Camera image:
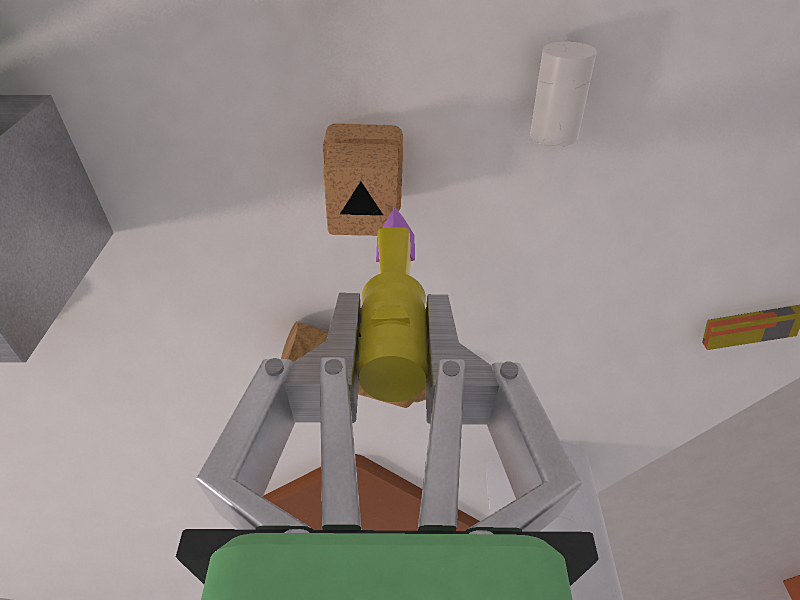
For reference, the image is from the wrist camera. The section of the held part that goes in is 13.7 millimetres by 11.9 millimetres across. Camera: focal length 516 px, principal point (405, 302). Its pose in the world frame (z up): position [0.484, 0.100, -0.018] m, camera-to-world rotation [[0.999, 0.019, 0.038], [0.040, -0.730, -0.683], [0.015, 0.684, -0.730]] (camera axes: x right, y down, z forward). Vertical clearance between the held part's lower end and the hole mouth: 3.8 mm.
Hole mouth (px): (361, 203)
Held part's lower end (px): (395, 214)
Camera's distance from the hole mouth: 19.7 cm
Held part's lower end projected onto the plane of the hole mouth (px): (395, 208)
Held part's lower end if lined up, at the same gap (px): (360, 209)

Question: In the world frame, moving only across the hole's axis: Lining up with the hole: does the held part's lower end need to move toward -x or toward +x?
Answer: -x

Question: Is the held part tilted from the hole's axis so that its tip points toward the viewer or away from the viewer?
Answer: Toward

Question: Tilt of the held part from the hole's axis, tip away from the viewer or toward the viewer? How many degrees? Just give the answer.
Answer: Toward, 6°

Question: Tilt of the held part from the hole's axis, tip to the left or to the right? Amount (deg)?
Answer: 0°

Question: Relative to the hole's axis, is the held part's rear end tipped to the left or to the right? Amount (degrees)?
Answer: 0°

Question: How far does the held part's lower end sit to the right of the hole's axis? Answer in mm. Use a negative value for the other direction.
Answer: +12.8

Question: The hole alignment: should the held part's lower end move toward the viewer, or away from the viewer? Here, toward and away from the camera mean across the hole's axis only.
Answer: Toward

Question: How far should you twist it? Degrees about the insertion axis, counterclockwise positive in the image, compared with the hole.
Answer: -5

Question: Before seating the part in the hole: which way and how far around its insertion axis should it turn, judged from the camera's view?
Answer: clockwise 5°

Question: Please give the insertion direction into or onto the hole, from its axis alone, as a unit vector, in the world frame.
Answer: [0.00, 0.00, -1.00]

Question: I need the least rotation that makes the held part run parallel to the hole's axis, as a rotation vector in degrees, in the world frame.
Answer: [-6, 1, 0]

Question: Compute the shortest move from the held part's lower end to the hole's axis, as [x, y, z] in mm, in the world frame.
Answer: [-12.7, 1.6, 0.0]
